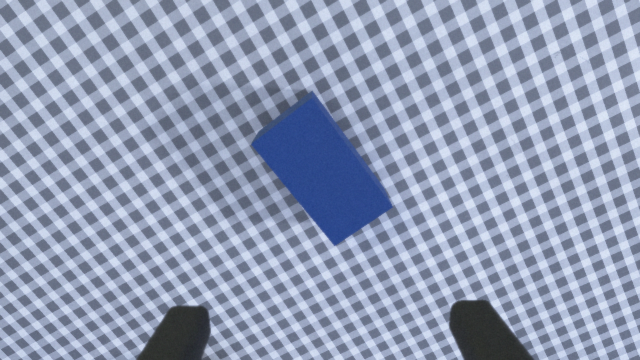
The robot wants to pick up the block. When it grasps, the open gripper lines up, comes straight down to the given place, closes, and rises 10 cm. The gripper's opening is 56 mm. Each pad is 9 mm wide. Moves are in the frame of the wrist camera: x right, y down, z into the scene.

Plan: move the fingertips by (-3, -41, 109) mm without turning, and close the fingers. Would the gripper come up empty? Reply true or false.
false

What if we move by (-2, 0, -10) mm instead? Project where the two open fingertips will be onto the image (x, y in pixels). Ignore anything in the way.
(186, 339) and (455, 333)

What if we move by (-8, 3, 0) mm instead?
(177, 333) and (417, 328)

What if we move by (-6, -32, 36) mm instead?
(221, 183) and (395, 180)
